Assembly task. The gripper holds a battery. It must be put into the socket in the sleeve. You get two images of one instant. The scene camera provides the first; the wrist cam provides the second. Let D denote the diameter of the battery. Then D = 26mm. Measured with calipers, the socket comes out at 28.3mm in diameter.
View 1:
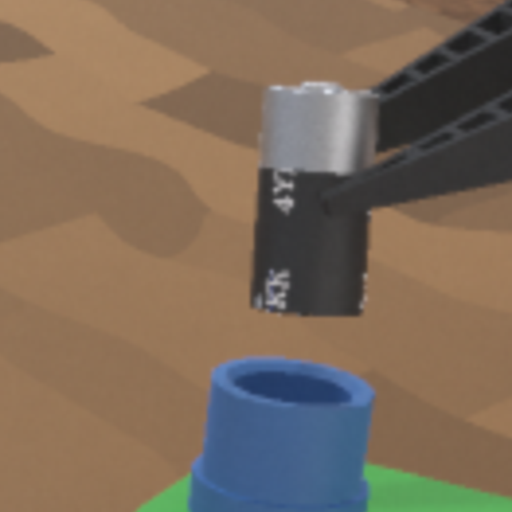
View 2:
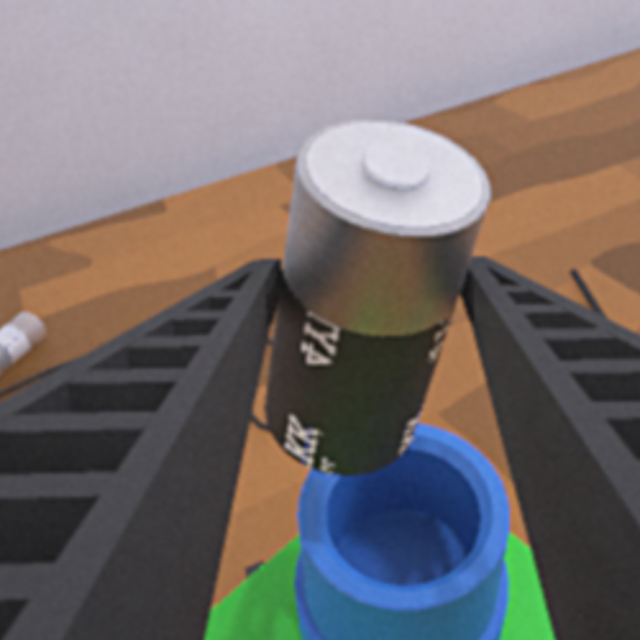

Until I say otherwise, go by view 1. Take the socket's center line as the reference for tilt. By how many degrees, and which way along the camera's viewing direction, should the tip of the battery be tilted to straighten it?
9° away from the camera
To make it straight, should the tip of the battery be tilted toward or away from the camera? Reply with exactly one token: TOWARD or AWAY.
AWAY
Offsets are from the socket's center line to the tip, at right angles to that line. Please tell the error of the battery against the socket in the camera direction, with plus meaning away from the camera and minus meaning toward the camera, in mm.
-12 mm
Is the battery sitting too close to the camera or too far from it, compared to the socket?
Too close
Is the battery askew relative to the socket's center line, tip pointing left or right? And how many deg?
Right, 4°
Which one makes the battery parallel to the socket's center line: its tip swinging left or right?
Left
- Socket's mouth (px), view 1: (293, 382)
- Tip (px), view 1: (306, 310)
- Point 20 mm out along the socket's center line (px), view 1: (304, 300)
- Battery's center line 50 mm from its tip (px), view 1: (321, 89)
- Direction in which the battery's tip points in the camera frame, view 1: [-0.06, 0.99, 0.13]
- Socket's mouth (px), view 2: (403, 505)
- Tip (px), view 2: (341, 411)
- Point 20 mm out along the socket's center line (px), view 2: (405, 435)
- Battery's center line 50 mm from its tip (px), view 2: (395, 170)
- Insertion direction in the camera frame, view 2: [0.00, 0.79, 0.61]
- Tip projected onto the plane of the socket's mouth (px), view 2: (344, 484)
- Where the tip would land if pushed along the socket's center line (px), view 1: (294, 397)
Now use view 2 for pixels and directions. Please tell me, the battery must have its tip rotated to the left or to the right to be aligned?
To the right.
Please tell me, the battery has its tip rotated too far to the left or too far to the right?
Too far to the left.
